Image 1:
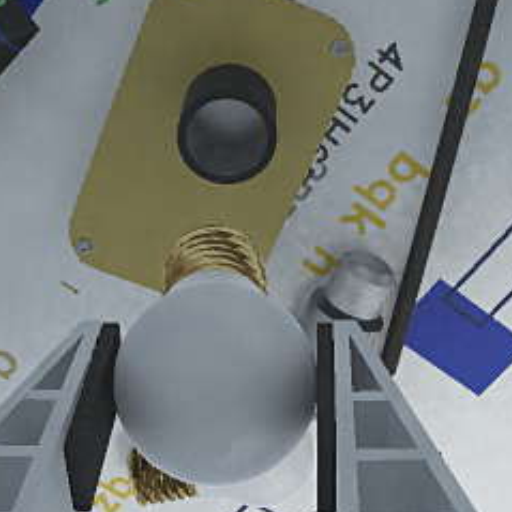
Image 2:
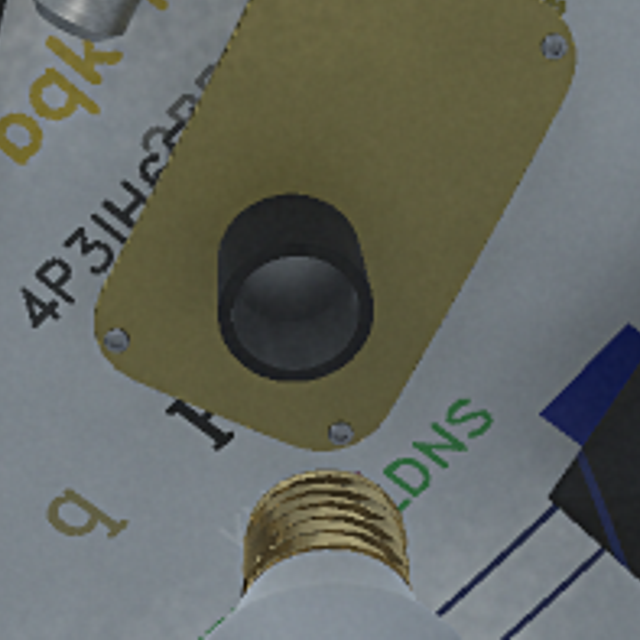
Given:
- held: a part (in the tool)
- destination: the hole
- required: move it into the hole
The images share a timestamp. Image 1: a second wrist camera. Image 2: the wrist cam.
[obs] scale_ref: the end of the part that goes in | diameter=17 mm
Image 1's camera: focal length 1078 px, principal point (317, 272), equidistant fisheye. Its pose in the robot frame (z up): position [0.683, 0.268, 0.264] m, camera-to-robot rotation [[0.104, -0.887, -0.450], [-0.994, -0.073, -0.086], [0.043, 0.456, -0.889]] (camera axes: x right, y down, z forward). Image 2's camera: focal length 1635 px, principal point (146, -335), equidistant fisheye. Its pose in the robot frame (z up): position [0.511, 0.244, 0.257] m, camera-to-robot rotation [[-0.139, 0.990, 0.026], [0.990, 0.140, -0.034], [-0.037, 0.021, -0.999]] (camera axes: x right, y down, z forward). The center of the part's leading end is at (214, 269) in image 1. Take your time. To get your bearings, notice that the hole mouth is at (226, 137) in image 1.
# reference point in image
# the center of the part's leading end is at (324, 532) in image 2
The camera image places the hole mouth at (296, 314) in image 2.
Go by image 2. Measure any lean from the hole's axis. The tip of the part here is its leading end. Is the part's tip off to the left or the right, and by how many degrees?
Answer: The right, 3°
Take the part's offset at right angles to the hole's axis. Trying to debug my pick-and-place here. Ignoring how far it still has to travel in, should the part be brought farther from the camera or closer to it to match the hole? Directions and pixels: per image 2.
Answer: Farther
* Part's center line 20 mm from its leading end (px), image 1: (215, 329)
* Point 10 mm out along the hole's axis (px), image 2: (299, 343)
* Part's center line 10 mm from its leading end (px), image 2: (326, 582)
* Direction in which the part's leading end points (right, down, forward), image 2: [0.08, -0.02, 1.00]
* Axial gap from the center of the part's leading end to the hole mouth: 61 mm
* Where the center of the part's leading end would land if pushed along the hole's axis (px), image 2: (296, 308)
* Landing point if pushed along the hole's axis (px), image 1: (226, 141)
